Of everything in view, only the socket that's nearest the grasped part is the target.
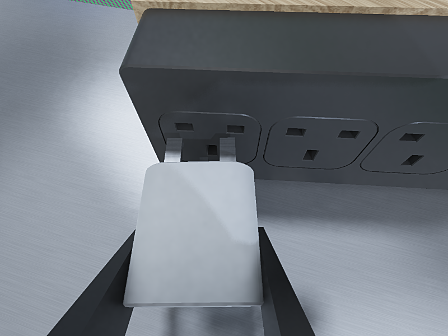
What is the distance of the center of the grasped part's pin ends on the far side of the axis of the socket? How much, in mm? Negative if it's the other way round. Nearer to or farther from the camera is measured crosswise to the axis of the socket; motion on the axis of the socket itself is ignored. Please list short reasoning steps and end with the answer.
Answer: Leading end at [203, 152], socket at [210, 141]
Gap along the axis ≈ 5.2 mm
Pushed straight in, it lands at [204, 142]
Its miss has a component of 2.1 px away from the camera
Scale that way ≈ 1.24 px/mm
Offset = 2.1 / 1.24 = 1.7 mm
Answer: 1.7
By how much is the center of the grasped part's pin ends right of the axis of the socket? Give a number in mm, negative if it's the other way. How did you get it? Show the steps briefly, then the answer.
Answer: Leading end at [203, 152], socket at [210, 141]
Gap along the axis ≈ 5.2 mm
Pushed straight in, it lands at [204, 142]
Its miss has a component of 6.1 px left
Scale that way ≈ 2.15 px/mm
Offset = 6.1 / 2.15 = 2.8 mm
Answer: -2.8
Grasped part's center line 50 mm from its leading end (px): [198, 268]
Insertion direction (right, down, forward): [0.07, -0.86, 0.50]
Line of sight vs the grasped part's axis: 57°
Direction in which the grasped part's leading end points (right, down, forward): [-0.01, -0.87, 0.50]
